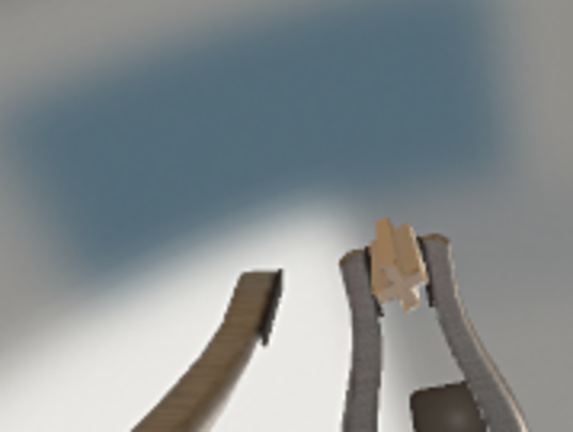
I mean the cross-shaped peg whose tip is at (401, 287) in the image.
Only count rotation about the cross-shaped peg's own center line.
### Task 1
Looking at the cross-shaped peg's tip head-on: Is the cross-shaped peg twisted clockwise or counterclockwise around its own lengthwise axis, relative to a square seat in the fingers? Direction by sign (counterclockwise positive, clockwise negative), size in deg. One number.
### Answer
18
